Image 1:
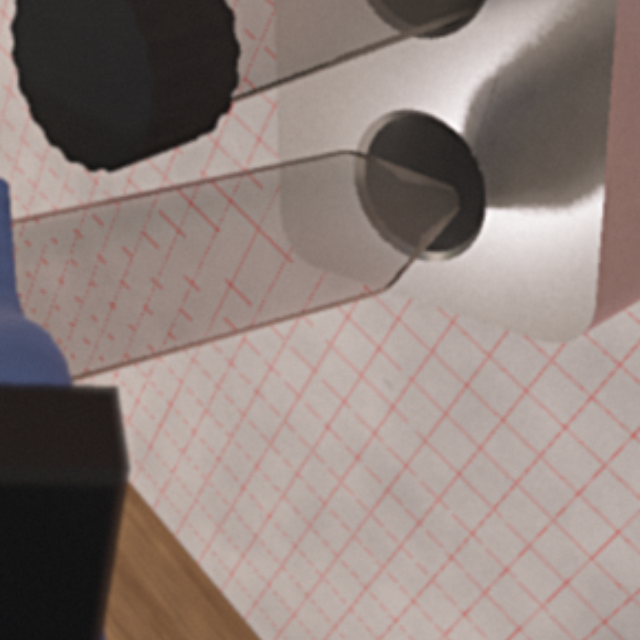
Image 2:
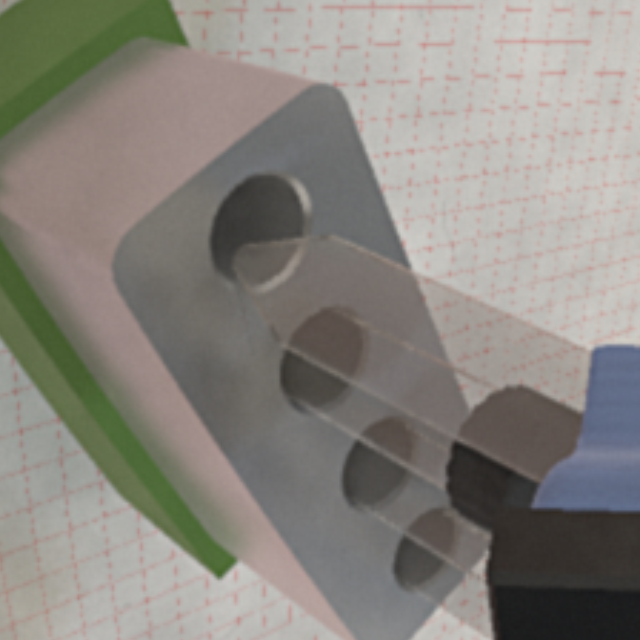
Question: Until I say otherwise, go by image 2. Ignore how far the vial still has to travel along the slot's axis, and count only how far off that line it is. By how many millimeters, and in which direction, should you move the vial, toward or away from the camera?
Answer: 3 mm away from the camera

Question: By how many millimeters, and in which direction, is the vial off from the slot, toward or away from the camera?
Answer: 3 mm toward the camera

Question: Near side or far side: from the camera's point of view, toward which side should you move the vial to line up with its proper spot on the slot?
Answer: Far side

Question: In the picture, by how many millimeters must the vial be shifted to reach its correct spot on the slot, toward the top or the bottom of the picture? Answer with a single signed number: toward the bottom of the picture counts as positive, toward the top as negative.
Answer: -5 mm

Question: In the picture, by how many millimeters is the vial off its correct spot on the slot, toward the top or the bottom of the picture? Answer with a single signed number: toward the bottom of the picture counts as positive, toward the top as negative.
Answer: +5 mm

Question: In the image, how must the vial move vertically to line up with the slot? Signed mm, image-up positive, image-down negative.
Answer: +5 mm

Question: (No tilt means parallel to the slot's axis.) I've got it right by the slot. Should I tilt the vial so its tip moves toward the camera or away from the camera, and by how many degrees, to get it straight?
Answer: Tip away from the camera, 8°

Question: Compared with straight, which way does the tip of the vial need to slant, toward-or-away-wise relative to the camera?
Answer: Away from the camera

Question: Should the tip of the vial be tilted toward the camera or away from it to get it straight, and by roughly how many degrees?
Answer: Away from the camera, 8°
